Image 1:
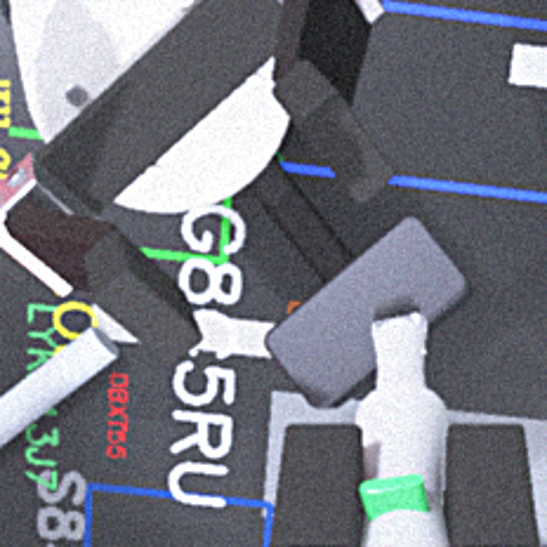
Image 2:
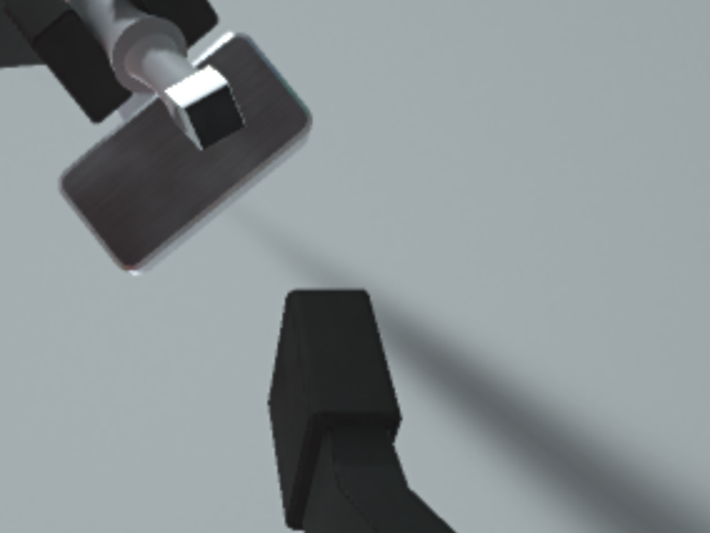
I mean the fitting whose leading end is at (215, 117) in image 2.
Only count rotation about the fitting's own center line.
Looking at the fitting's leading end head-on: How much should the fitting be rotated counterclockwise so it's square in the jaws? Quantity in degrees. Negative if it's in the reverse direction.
11
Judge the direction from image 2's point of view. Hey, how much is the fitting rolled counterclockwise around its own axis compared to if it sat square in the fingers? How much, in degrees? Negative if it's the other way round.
-11
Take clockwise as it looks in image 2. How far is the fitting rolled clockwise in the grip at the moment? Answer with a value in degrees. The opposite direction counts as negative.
11
